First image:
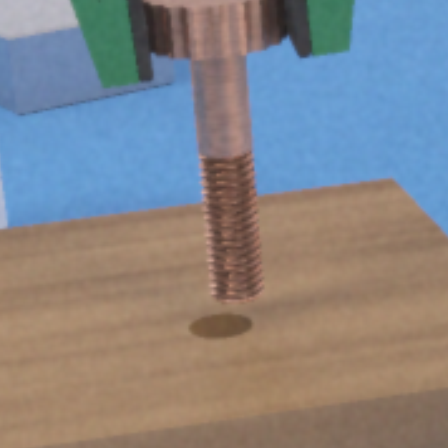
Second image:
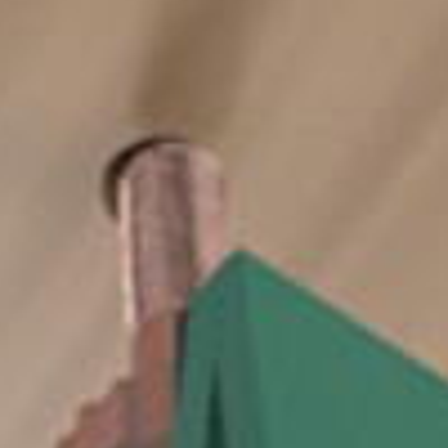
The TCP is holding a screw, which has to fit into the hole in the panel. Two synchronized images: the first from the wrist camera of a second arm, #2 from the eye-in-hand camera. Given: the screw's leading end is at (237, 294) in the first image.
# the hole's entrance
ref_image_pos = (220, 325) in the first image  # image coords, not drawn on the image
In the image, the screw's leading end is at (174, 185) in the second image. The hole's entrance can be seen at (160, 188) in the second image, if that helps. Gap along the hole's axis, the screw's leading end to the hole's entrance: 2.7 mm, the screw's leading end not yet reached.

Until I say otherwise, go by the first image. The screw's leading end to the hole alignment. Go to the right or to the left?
left
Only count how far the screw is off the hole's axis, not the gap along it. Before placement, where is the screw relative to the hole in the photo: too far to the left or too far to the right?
It's too far to the right.
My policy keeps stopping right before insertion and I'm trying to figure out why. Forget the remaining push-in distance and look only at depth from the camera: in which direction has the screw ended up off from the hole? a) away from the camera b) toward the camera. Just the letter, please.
a
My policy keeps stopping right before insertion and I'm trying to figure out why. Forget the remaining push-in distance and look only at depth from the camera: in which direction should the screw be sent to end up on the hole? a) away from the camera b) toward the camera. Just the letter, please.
b
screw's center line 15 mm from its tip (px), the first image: (224, 134)
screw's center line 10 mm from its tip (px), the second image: (181, 302)
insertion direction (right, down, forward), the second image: [-0.03, -0.57, 0.82]
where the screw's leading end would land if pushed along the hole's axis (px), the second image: (172, 156)
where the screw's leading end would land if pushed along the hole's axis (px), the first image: (239, 321)
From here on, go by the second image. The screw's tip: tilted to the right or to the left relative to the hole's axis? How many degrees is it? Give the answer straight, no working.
0°
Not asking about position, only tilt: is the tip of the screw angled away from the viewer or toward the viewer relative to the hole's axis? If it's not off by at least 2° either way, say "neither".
neither
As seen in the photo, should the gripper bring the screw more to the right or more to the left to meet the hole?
It should bring it more to the left.
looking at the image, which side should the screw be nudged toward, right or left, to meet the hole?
left
